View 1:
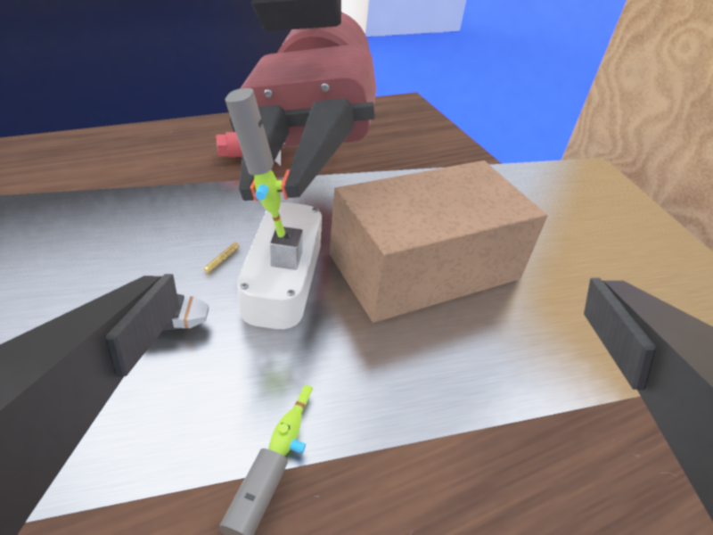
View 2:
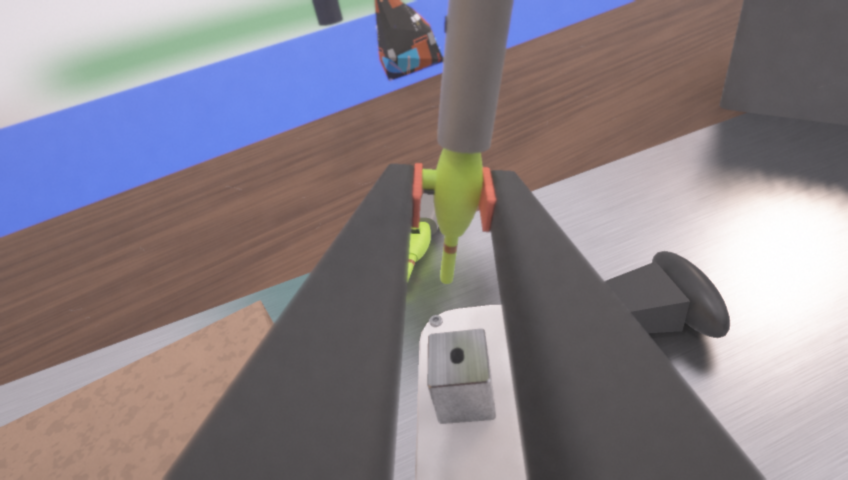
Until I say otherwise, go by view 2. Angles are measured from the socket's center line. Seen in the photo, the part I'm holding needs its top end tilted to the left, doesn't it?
Yes

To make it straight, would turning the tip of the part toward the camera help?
Yes

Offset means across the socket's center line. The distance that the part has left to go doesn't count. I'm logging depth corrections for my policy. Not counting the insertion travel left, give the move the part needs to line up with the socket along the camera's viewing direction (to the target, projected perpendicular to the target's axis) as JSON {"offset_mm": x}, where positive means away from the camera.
{"offset_mm": -15.0}

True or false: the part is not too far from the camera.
False

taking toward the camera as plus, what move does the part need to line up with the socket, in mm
+15.0 mm
